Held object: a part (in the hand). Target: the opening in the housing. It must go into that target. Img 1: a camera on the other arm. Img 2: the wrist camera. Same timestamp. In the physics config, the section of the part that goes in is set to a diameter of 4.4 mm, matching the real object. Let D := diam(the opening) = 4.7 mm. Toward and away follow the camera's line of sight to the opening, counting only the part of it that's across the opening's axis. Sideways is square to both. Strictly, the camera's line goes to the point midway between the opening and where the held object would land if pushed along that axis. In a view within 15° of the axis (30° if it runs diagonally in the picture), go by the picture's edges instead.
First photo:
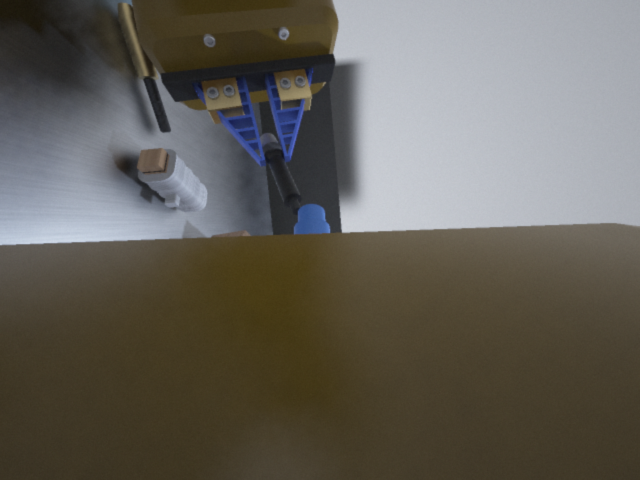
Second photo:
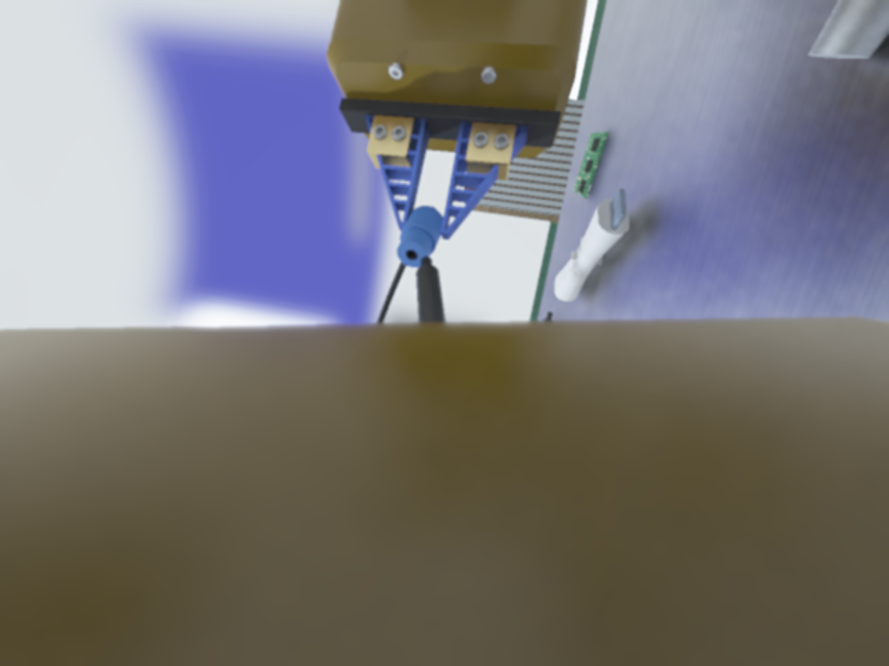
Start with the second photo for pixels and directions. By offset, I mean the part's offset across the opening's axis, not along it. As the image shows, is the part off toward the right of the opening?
Yes
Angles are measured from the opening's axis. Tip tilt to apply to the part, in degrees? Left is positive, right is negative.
-16.8°
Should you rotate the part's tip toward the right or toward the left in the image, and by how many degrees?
Toward the right, 16.8°
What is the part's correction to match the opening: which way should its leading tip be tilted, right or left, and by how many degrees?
Right, 16.8 degrees
